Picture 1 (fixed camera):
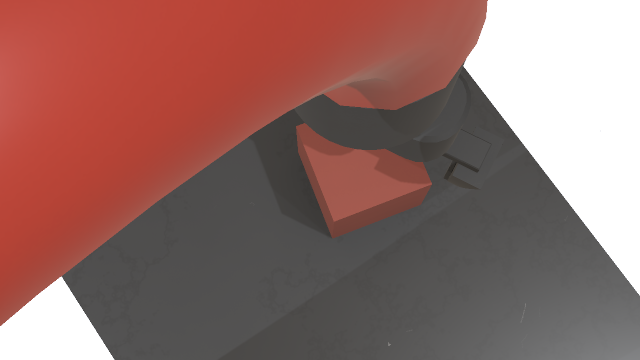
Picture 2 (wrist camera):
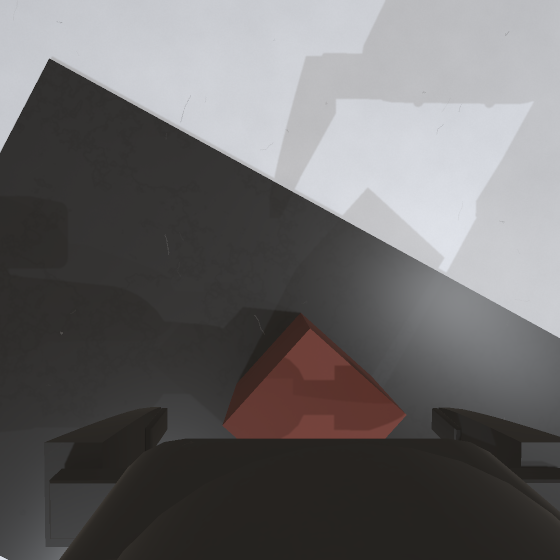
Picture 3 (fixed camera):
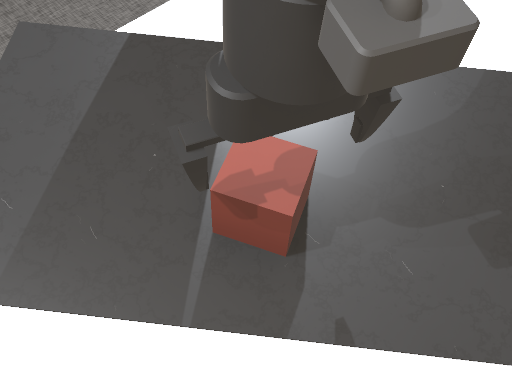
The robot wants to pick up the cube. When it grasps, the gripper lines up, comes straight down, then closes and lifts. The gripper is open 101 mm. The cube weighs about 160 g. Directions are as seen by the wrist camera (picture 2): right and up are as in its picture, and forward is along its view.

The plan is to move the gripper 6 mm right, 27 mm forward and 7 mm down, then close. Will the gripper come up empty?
No

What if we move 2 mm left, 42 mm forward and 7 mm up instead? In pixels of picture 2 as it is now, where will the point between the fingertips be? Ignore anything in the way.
(291, 371)

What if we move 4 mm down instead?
(300, 427)

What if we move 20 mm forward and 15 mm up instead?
(297, 365)

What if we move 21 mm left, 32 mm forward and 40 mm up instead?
(252, 307)
